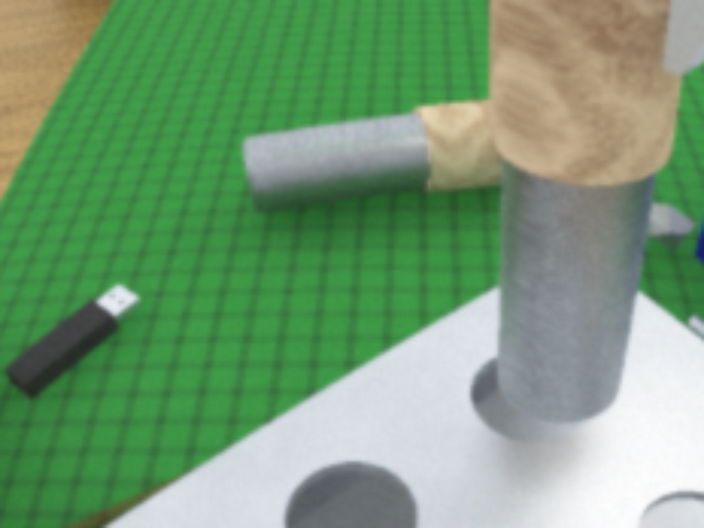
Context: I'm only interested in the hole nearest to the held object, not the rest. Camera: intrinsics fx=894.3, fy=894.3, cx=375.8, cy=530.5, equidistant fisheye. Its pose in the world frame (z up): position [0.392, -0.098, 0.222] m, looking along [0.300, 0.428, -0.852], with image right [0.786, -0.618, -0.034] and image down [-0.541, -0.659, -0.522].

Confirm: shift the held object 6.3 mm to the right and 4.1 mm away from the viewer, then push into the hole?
Not yet. That move goes the wrong way. Tilt the held object's rear end 3° to the right and 2° toward the viewer, pivoting on its tip. Shift the held object 6.3 mm to the left and 4.1 mm away from the viewer. Then push it straight in.
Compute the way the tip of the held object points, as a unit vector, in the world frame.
[0.00, -0.07, -1.00]
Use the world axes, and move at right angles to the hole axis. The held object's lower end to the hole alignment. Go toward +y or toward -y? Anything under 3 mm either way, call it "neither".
+y
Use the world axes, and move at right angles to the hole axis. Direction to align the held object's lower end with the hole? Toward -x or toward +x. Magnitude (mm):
0.6 mm -x
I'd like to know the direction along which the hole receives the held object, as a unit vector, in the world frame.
[0.00, 0.00, -1.00]
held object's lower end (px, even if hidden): (558, 381)
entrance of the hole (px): (530, 395)
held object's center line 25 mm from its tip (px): (566, 305)
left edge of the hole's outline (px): (471, 384)
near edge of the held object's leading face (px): (551, 421)
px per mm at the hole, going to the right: 3.9
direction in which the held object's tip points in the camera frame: [0.08, 0.56, 0.82]
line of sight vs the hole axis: 41°
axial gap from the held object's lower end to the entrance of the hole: 11.6 mm
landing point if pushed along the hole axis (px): (552, 411)
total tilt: 4°
